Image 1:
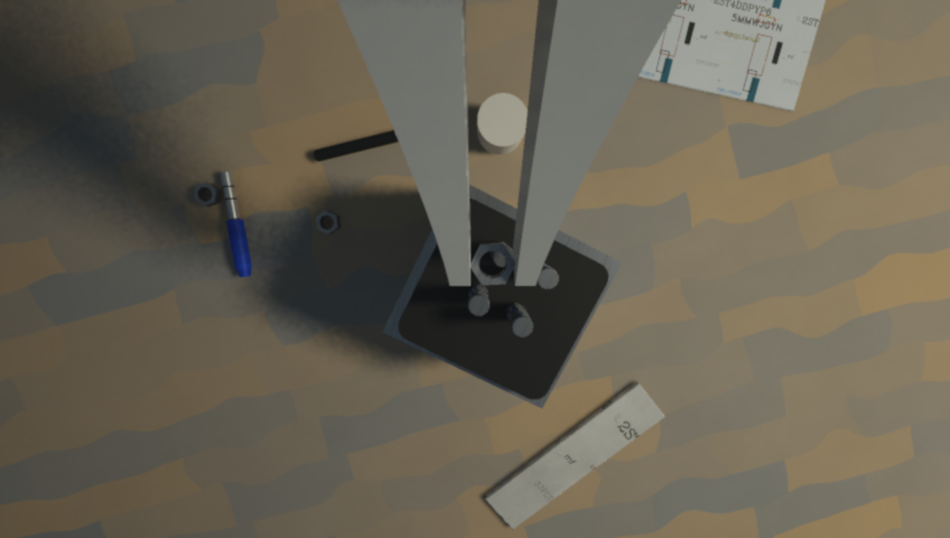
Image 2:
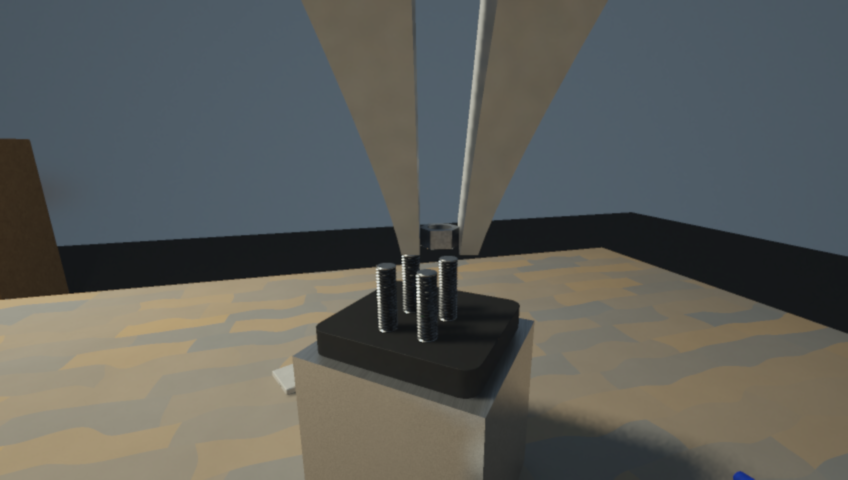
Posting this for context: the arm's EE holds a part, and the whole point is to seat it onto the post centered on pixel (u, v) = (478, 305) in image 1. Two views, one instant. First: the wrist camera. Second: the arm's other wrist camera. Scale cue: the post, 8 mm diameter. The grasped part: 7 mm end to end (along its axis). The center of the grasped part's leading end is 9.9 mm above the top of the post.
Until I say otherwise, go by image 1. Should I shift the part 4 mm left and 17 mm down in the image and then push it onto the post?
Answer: Yes. It's already straight, so go ahead.
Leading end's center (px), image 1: (492, 262)
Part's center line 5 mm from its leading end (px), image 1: (492, 264)
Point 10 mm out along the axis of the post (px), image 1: (479, 311)
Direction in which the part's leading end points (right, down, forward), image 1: [0.00, -0.13, 0.99]
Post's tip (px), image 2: (448, 258)
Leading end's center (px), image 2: (439, 245)
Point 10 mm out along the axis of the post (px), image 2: (448, 234)
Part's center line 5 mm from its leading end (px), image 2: (439, 231)
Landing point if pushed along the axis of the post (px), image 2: (439, 271)
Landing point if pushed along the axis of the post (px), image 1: (491, 259)
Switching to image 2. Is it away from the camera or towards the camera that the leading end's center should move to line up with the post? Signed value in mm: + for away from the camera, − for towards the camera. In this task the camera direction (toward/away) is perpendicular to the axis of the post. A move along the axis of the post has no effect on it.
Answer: 17
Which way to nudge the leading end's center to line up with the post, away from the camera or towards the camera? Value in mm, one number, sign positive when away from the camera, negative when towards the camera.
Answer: 17
